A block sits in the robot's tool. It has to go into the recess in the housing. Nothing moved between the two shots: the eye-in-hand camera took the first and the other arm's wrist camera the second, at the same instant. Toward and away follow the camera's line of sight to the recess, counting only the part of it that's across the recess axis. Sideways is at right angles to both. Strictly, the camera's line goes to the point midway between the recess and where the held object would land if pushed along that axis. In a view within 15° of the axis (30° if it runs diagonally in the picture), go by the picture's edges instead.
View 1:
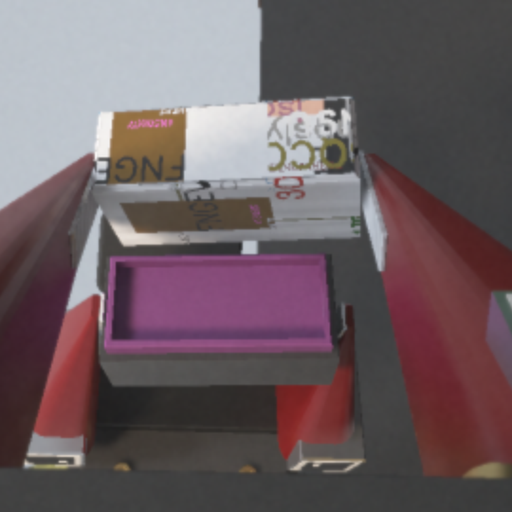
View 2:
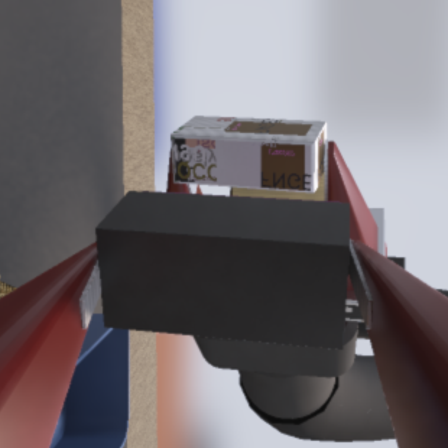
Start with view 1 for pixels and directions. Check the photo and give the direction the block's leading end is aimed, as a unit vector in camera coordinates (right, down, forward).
[0.15, 0.53, 0.83]

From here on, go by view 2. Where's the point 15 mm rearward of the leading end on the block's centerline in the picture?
(254, 147)

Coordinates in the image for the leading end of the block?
(240, 164)

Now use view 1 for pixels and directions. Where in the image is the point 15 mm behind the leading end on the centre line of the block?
(228, 162)

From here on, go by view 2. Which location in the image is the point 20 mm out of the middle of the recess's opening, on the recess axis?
(252, 200)

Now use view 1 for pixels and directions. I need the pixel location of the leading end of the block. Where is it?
(240, 204)

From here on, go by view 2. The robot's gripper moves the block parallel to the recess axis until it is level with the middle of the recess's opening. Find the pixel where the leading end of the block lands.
(218, 207)

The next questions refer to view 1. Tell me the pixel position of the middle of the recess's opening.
(217, 298)

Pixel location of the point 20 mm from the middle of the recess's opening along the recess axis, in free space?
(214, 260)

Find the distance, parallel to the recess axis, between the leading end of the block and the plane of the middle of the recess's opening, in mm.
29.5 mm

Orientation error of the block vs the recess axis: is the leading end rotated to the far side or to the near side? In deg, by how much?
1° to the near side

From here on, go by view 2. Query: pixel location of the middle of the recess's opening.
(239, 234)

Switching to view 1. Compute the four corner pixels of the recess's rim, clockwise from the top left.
(116, 261), (320, 258), (326, 338), (110, 340)

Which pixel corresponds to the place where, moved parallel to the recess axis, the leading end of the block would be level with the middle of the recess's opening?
(241, 268)

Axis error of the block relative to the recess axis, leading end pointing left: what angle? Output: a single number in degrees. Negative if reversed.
-6

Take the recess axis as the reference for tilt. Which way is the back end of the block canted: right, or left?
It's canted left.

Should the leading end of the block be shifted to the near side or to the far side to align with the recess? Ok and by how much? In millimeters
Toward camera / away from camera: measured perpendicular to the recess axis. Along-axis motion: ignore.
5.8 mm to the near side
